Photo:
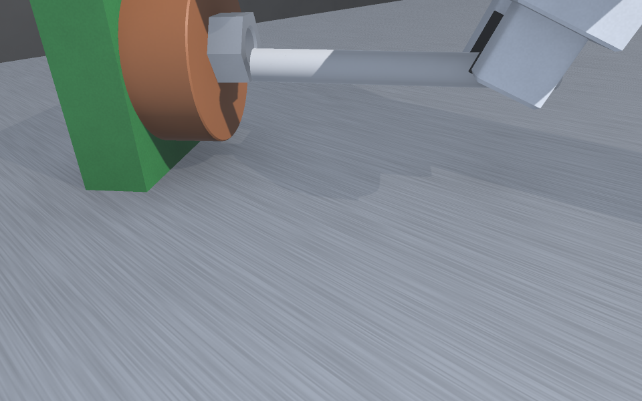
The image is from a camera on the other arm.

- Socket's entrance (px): [251, 47]
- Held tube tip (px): [254, 65]
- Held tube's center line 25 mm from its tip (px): [319, 66]
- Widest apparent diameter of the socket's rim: 38 px
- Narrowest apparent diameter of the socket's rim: 10 px
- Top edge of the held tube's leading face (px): [253, 48]
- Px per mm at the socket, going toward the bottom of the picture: 2.7
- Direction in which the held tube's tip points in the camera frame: [-0.99, -0.06, 0.12]
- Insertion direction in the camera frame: [-0.99, -0.04, 0.15]
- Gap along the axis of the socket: 3.7 mm
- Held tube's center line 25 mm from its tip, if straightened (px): [319, 64]
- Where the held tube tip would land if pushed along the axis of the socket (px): [244, 65]
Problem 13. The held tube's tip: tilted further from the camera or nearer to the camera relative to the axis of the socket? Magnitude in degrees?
Nearer, 1 deg
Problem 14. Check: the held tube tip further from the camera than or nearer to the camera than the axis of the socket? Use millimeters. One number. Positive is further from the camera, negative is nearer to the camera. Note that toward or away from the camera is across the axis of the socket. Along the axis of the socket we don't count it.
-9.9
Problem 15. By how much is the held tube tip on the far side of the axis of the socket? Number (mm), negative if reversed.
-9.9
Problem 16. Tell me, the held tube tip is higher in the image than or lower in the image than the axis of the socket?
Lower
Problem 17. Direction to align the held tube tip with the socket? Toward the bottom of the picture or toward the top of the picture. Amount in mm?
Up, 6.7 mm
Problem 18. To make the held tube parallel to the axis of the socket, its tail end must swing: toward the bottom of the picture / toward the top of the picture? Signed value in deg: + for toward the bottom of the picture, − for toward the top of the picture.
-2
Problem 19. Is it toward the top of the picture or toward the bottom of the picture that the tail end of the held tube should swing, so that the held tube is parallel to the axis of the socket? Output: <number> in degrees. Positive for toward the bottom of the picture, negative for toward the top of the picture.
-2
